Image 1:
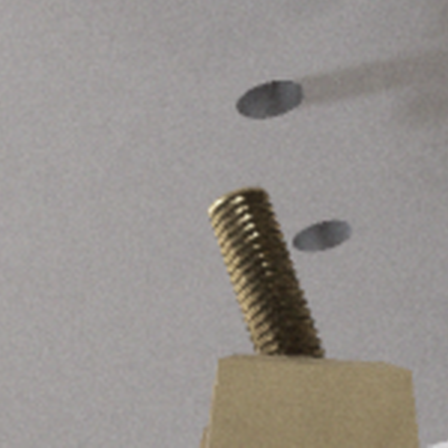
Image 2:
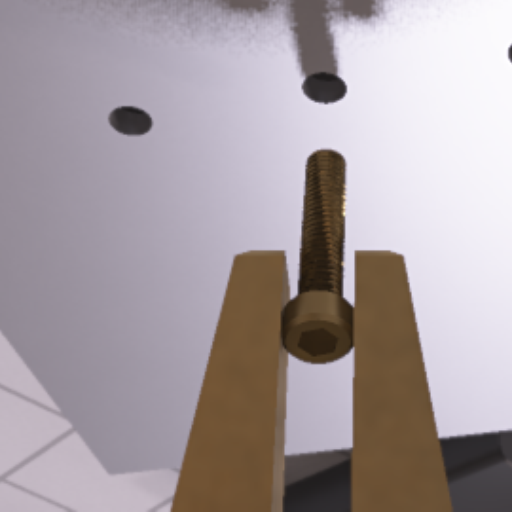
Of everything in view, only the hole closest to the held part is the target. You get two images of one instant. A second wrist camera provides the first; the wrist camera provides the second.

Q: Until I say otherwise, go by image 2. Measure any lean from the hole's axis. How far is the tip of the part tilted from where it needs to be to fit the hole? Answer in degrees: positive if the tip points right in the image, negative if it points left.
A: -2°
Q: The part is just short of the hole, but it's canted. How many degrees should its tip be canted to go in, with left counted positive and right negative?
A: -2°
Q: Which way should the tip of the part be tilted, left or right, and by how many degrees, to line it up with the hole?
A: Right, 2 degrees
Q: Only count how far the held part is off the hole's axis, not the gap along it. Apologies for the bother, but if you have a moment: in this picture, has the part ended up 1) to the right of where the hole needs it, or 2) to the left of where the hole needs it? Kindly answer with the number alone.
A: 1
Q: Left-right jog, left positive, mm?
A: 1 mm
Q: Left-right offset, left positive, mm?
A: -1 mm
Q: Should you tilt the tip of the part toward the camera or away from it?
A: toward
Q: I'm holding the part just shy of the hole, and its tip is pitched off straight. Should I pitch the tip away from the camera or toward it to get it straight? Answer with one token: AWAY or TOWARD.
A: TOWARD
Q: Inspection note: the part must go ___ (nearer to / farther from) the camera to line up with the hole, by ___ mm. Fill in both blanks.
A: Nearer to, 3 mm
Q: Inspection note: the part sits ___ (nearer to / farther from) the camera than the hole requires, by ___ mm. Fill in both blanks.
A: Farther from, 3 mm
